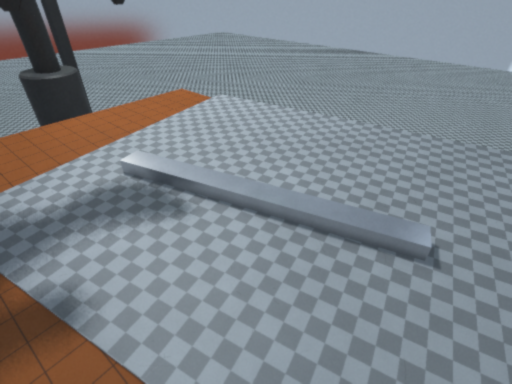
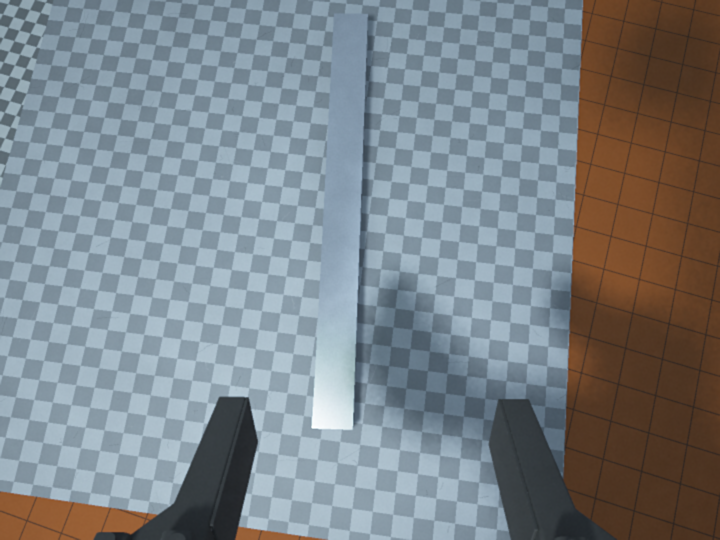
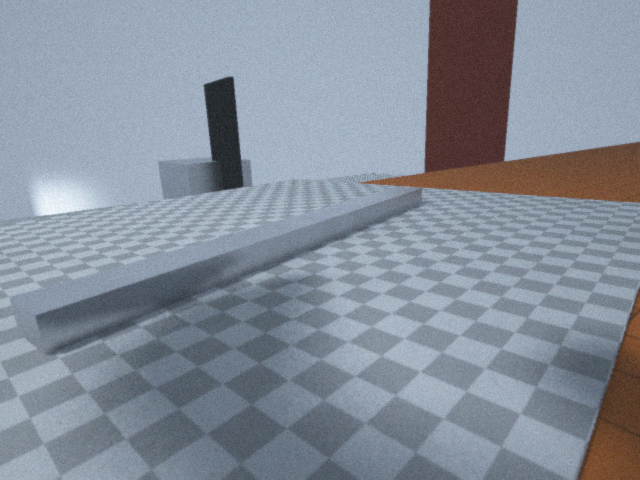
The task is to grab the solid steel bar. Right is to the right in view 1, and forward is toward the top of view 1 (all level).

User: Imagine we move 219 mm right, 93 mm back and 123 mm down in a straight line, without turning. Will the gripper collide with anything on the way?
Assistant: No
